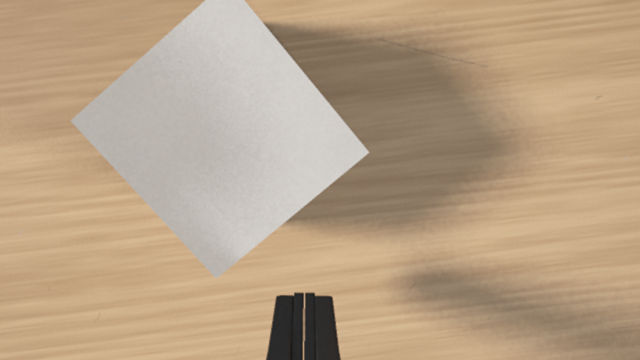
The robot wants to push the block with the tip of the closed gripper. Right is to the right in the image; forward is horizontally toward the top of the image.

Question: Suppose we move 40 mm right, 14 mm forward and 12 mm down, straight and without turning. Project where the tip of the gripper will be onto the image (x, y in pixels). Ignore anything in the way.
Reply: (481, 225)

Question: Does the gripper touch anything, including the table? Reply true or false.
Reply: false
